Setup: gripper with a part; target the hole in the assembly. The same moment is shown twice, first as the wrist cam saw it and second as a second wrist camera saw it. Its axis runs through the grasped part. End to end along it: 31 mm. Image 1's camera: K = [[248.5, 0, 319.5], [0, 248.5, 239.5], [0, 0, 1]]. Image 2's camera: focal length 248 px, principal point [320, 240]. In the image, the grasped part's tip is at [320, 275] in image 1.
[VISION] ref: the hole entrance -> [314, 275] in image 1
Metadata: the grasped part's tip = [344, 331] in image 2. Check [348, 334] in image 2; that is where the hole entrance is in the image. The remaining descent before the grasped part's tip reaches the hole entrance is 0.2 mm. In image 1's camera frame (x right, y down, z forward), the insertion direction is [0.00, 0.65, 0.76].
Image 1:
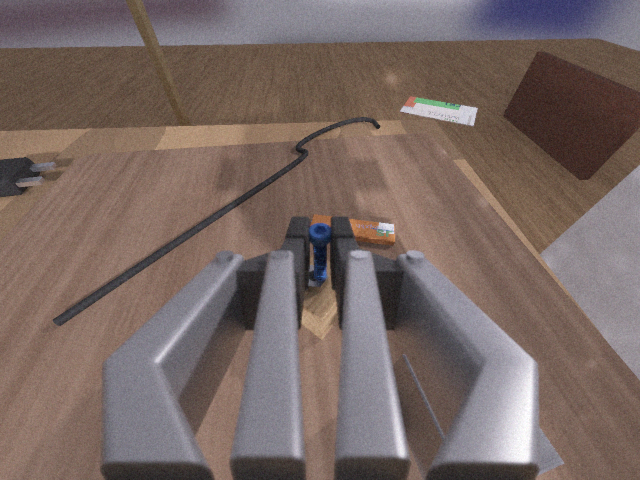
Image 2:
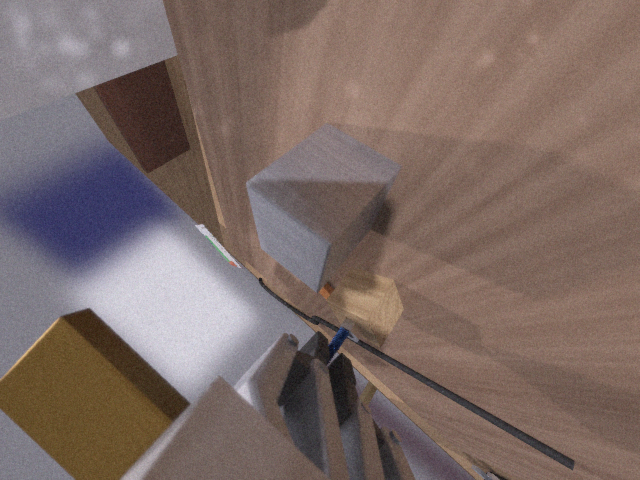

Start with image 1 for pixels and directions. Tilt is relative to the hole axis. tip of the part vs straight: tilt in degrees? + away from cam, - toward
-2°
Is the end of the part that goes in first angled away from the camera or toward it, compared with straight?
toward
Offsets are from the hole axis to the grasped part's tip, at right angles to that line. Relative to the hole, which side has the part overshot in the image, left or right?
Right
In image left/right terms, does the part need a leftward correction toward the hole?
Yes
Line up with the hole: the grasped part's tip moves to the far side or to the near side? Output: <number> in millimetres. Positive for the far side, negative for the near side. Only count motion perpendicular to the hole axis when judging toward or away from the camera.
0.2
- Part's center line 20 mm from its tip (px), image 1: [320, 248]
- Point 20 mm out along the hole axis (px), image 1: [313, 250]
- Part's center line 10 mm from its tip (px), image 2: [333, 346]
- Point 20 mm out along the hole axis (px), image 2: [326, 366]
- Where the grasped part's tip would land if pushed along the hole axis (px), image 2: [345, 330]
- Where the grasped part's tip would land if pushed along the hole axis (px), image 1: [320, 275]
